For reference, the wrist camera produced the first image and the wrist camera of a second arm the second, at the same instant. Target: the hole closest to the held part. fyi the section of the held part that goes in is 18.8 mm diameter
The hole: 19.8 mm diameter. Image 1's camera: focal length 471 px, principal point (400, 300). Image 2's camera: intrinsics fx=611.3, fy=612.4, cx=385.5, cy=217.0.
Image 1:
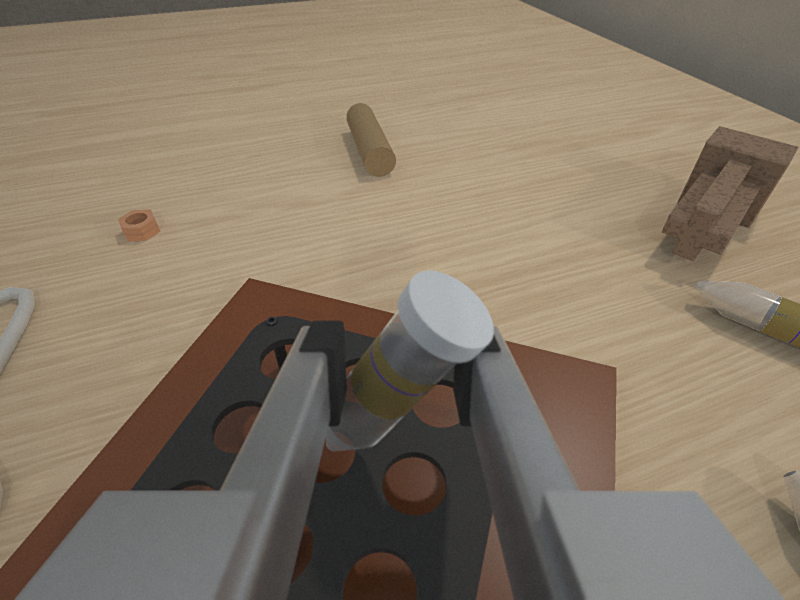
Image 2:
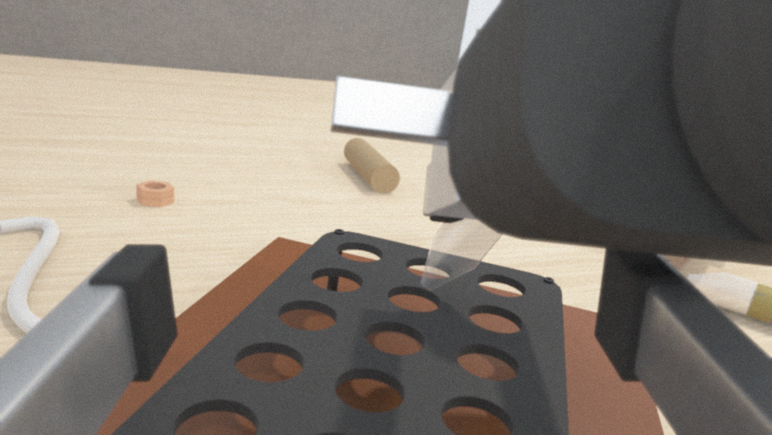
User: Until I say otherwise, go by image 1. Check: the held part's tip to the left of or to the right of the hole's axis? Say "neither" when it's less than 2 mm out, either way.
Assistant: right
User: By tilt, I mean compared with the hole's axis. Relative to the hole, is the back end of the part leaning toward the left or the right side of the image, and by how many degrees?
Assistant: Toward the right side, 27.8 degrees
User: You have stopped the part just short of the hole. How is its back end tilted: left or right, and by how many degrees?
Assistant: Right, 27.8°
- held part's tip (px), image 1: (333, 444)
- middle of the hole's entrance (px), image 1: (324, 452)
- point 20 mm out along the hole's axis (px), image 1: (316, 418)
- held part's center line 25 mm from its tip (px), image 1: (368, 403)
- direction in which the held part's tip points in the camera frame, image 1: [-0.48, 0.64, 0.60]
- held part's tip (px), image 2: (425, 286)
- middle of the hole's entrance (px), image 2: (414, 298)
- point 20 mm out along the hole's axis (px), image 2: (423, 248)
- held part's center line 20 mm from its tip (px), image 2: (459, 244)
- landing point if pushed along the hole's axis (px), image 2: (423, 299)
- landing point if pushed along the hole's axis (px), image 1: (334, 452)
